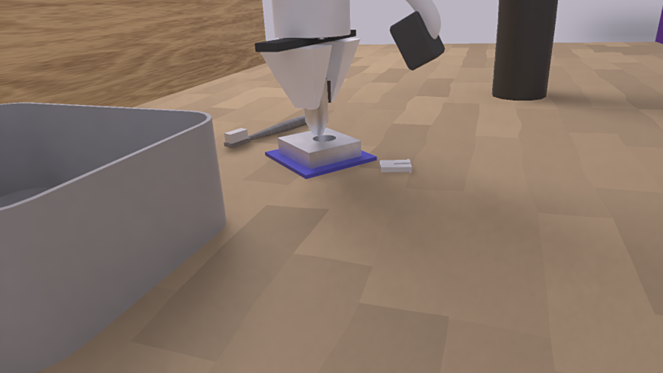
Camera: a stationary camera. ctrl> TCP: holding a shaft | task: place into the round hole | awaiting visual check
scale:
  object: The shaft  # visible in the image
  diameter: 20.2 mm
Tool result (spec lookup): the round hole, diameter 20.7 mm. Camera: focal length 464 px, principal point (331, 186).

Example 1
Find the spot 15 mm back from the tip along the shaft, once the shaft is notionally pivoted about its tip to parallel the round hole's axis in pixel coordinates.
(317, 116)
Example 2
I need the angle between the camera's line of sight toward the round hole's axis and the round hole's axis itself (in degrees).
73°
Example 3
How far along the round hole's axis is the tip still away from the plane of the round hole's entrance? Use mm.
6.3 mm
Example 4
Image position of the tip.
(317, 134)
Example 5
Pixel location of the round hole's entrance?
(324, 138)
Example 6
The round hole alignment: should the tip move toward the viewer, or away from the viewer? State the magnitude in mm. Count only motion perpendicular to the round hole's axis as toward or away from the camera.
Can't tell exactly from this view: somewhere between 1.0 mm toward and 12.0 mm away. A closer look or another angle would help.
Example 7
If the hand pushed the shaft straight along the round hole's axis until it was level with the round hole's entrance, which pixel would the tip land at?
(318, 141)
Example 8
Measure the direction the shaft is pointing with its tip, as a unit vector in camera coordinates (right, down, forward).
[0.05, 0.92, 0.40]
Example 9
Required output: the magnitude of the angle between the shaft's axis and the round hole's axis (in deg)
1°
